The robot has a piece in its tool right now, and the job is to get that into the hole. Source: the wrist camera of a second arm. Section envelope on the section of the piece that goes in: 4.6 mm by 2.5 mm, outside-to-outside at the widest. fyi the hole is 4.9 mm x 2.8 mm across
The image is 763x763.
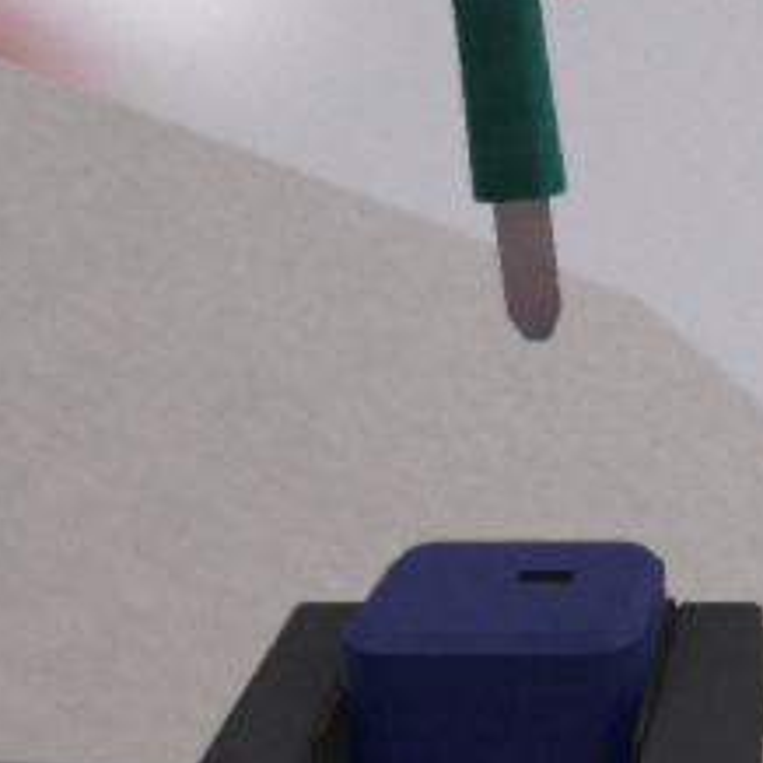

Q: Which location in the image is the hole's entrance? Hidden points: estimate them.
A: (545, 576)

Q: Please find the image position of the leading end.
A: (538, 339)

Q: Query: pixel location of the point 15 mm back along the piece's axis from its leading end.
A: (517, 167)

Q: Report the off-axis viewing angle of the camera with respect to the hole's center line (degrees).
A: 69°

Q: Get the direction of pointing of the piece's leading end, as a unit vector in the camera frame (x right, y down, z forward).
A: [0.06, 0.95, 0.30]

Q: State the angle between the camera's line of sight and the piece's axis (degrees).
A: 73°

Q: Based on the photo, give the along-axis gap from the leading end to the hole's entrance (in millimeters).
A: 20.0 mm

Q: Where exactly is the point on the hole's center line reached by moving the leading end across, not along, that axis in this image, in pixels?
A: (535, 351)

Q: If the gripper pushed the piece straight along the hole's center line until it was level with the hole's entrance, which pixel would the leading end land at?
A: (548, 559)

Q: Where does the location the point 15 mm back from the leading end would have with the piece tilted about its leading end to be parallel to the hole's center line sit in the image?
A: (530, 165)

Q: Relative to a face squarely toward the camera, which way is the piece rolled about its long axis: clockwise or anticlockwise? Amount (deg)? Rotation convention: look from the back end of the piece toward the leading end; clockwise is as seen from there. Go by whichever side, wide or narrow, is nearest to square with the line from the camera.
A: Can't tell exactly from this view: somewhere between 26° clockwise and 4° anticlockwise. A closer look or another angle would help.

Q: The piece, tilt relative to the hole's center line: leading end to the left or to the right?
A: Right

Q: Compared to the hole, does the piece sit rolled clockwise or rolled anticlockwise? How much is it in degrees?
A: Unclear from this view: probably between 4° clockwise and 26° anticlockwise. A closer look or another angle would help.

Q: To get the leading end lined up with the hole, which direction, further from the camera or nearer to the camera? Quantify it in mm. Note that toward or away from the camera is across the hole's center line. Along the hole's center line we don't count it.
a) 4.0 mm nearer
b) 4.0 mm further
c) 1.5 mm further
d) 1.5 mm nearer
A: a

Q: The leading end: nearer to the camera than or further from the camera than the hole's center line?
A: Further
